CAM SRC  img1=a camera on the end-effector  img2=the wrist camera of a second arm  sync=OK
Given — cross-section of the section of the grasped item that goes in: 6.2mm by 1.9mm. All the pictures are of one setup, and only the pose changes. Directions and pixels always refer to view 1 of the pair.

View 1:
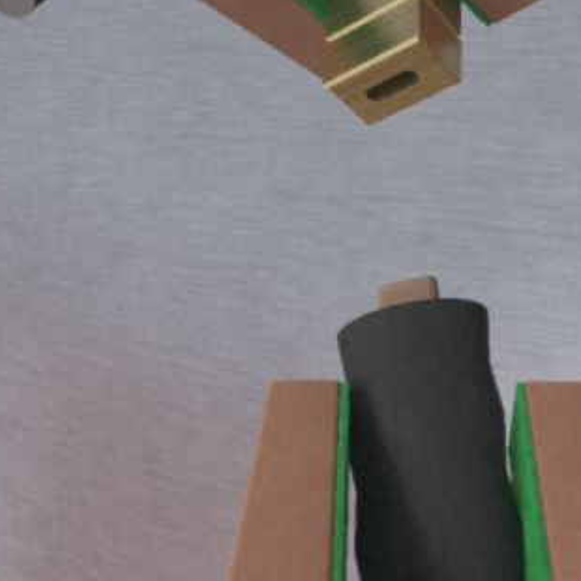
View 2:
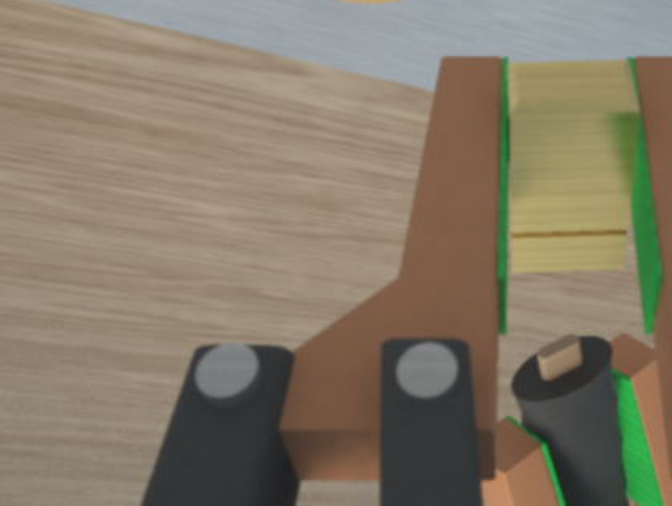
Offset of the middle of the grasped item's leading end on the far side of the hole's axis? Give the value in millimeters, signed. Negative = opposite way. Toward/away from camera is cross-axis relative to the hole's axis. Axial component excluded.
2.7

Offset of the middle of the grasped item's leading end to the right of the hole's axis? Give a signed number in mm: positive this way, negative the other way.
1.9

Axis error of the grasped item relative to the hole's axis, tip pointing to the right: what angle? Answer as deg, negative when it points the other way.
-6
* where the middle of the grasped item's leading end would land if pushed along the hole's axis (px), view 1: [409, 103]

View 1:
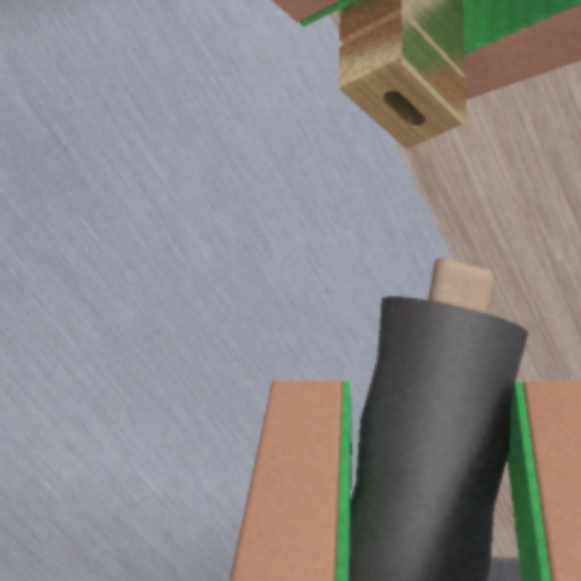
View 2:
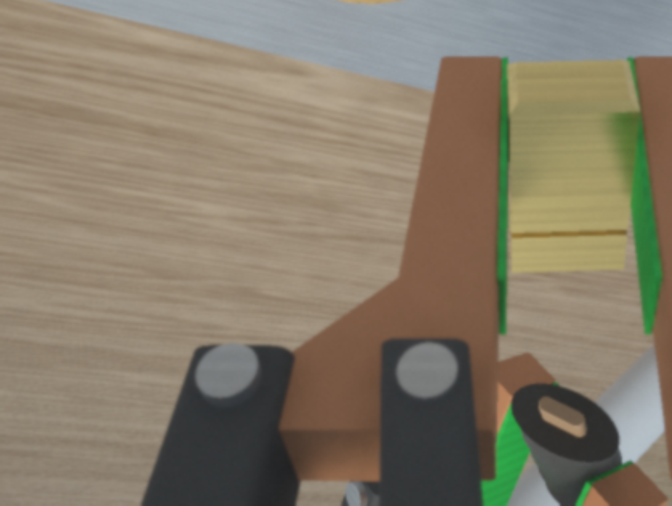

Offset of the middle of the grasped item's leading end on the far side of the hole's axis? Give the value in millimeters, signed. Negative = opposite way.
-4.2

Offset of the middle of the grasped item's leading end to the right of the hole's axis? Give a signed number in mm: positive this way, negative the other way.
5.8

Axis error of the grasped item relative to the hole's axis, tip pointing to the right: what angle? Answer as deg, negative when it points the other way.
11
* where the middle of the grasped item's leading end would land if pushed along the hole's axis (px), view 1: [458, 79]

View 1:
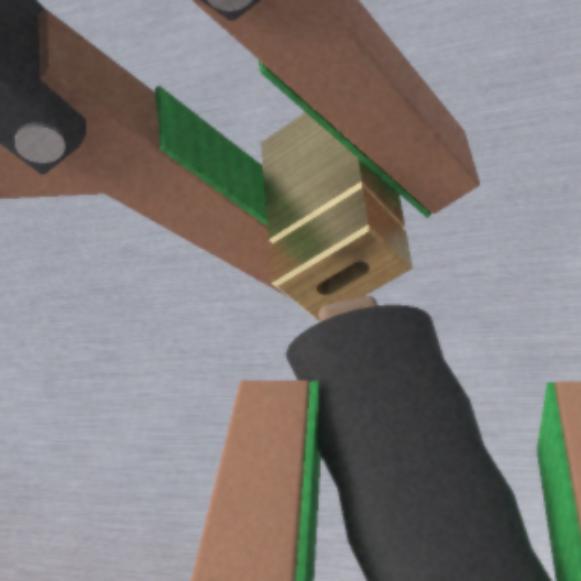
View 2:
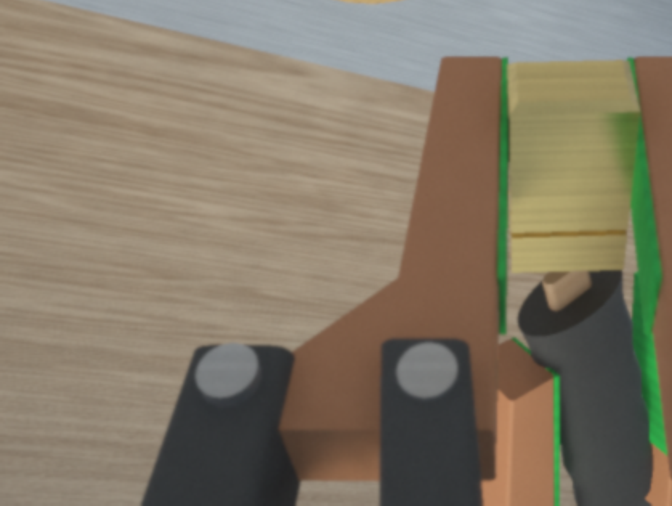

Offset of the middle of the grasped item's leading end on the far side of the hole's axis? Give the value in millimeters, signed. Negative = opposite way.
0.1

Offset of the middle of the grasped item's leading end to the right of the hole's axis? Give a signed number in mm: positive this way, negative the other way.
0.0

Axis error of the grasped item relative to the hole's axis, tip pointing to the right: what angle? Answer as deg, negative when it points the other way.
-10
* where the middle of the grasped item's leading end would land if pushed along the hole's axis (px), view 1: [343, 279]

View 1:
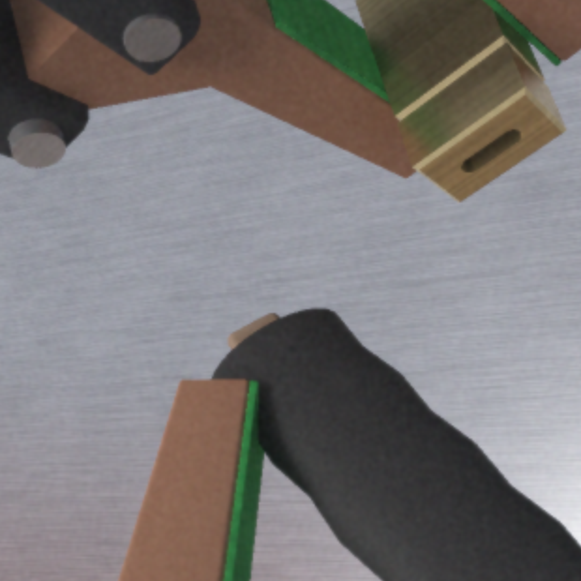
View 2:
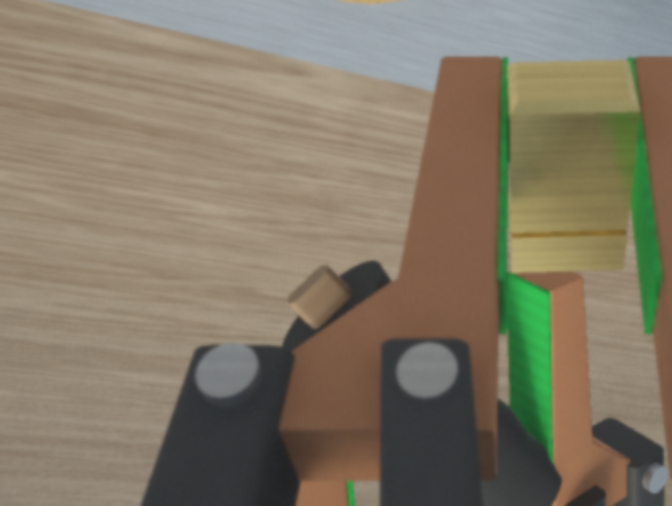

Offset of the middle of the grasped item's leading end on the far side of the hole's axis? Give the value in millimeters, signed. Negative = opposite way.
11.9

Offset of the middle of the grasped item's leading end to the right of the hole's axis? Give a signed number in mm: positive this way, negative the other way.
-27.4

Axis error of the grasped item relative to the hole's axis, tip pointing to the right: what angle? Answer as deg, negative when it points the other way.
-23
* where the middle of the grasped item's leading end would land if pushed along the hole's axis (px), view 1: [246, 306]
